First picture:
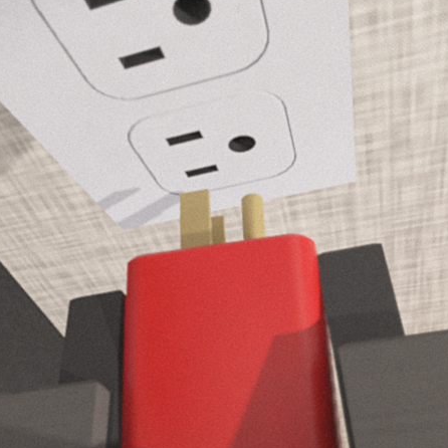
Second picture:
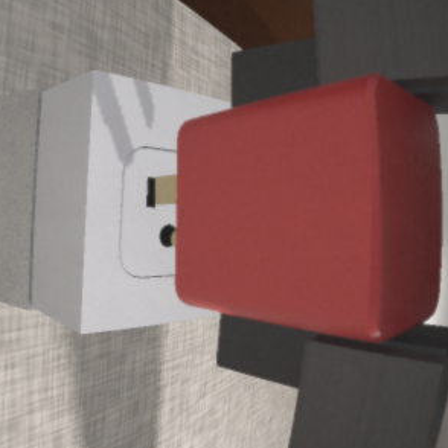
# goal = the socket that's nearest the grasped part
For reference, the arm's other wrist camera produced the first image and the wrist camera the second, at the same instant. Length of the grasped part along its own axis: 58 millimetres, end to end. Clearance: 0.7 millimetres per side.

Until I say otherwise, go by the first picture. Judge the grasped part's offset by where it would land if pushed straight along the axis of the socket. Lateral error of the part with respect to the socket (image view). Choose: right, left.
Right
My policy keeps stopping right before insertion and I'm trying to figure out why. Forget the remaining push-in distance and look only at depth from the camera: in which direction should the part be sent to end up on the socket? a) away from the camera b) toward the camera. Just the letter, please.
b
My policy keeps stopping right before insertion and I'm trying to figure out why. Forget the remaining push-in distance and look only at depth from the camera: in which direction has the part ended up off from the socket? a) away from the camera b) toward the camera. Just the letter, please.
a
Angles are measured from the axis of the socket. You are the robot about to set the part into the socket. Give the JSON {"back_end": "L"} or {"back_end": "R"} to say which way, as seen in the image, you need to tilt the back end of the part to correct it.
{"back_end": "R"}
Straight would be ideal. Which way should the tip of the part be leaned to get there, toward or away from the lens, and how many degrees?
Away from the lens, 2.6°
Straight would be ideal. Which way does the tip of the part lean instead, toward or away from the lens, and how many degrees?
Toward the lens, 2.6°
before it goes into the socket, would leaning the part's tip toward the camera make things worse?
yes
